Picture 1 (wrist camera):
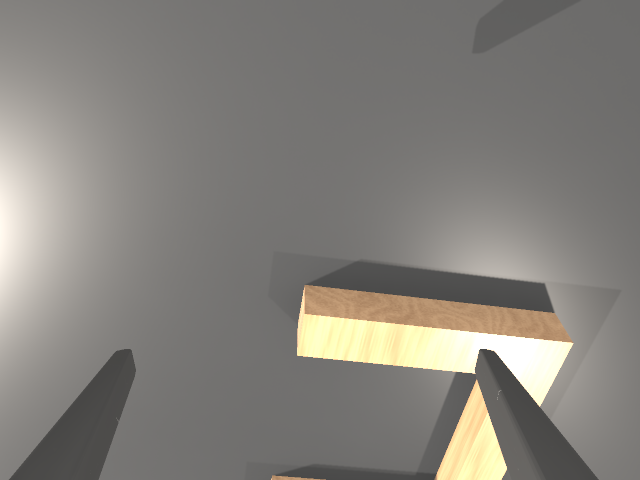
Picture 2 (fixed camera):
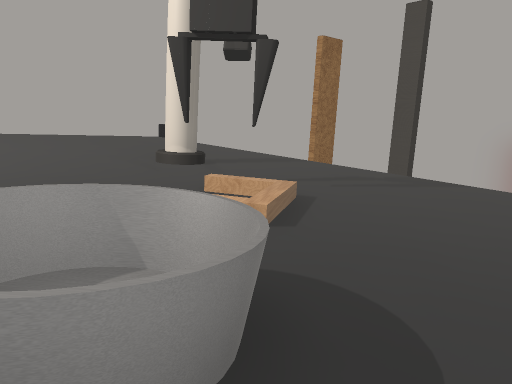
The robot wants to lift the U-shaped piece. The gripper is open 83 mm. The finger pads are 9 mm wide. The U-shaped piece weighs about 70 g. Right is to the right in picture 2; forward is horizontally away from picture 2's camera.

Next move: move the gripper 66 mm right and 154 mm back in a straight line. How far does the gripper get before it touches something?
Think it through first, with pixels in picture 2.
Path of the gripper's tip: (219, 124) to (279, 131)
Height above the table: 76 mm to 76 mm
Nothing is in the way.
Answer: All the way
